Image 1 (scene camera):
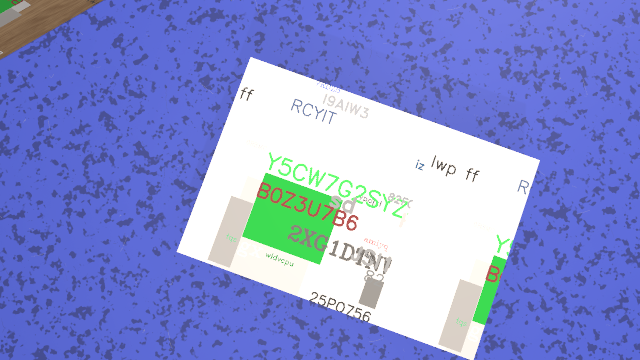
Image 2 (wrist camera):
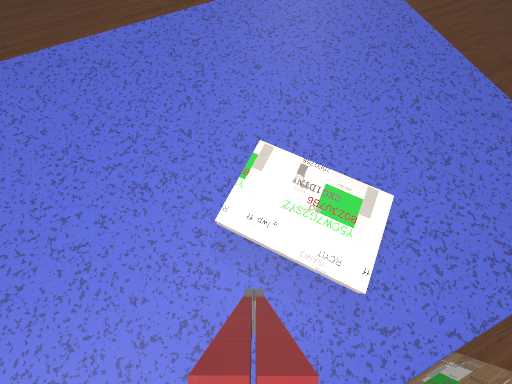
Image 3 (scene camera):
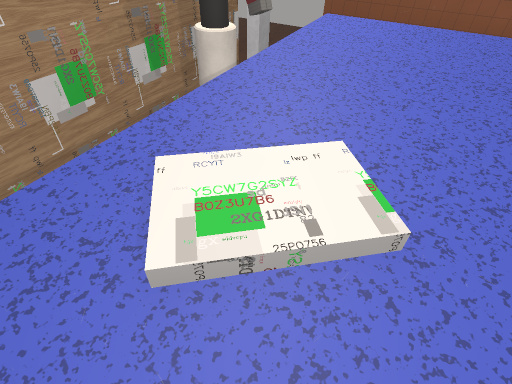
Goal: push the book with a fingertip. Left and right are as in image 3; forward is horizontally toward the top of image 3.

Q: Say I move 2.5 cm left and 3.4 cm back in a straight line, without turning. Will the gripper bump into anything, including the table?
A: No.
